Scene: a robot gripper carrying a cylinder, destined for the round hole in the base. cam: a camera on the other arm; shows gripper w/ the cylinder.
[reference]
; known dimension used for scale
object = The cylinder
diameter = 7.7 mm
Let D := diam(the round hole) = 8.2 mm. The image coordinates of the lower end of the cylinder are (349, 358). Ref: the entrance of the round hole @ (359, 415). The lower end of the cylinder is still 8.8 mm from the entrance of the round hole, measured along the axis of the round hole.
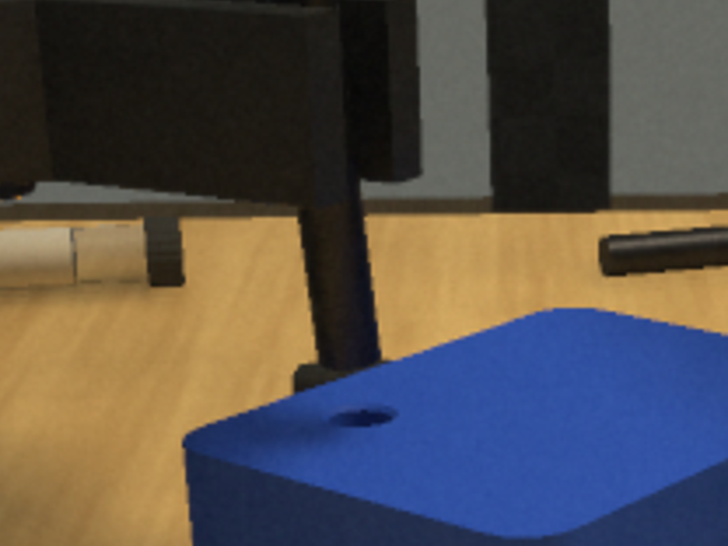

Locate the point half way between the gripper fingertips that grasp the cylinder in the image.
(367, 99)

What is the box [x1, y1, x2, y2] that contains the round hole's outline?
[327, 405, 392, 425]

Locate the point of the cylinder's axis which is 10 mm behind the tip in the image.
(339, 279)

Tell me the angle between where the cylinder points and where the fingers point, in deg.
90°

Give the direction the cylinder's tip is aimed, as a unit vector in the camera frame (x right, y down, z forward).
[0.05, 0.85, 0.52]

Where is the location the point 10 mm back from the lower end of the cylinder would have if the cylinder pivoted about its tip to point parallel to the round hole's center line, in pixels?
(344, 276)

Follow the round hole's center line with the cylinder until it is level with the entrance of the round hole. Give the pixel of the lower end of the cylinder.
(353, 428)

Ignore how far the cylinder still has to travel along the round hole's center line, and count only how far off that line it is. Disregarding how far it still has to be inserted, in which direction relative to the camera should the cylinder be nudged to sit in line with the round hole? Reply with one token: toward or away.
away

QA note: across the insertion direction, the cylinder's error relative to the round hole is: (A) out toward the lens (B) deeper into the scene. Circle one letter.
A

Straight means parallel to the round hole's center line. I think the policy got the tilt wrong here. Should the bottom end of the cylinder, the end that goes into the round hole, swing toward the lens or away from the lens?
toward

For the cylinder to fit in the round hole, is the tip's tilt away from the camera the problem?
Yes

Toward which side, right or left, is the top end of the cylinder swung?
left

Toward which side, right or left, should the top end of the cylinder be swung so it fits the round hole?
right
